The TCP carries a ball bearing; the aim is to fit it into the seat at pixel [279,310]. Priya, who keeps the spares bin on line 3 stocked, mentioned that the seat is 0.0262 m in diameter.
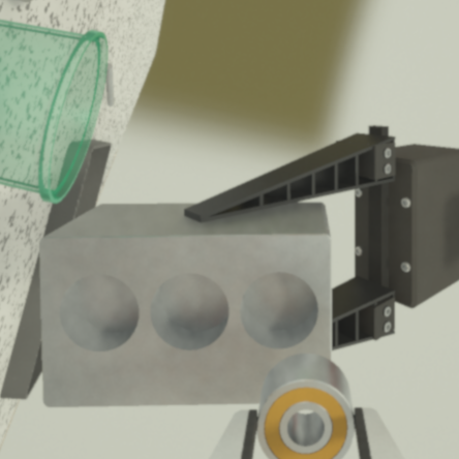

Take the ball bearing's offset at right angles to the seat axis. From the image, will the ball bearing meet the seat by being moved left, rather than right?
Yes

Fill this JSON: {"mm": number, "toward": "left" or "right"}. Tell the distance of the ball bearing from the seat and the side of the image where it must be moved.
{"mm": 9, "toward": "left"}

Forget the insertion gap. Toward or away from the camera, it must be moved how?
Toward the camera
